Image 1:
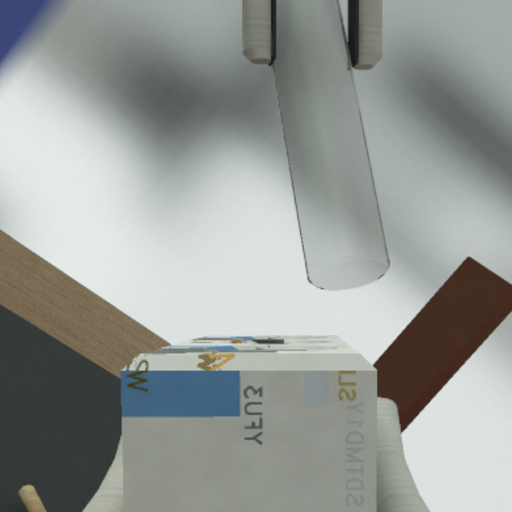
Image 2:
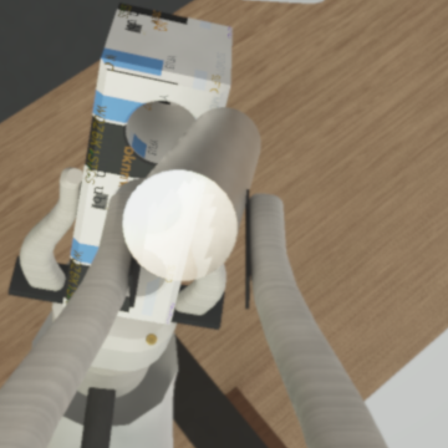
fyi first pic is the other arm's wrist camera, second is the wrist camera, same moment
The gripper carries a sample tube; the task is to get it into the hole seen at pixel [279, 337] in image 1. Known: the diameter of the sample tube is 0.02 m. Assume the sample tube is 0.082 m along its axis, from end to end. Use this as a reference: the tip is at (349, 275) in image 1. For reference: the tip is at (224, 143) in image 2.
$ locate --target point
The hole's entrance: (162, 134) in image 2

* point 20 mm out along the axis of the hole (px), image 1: (279, 248)
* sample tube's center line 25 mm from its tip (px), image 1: (332, 181)
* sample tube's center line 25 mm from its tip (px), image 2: (214, 161)
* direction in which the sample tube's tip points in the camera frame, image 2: [0.05, -0.21, 0.98]
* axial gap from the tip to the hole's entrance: 14.3 mm
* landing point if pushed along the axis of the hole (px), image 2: (225, 117)
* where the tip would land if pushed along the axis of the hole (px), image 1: (349, 336)
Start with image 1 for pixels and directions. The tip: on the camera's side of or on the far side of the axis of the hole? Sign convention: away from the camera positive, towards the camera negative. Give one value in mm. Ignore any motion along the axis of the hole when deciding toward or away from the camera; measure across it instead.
9.9
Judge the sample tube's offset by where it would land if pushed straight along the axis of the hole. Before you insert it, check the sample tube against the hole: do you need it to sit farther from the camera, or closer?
Closer
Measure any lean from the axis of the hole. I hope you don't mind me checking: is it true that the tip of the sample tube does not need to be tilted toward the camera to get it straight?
Yes
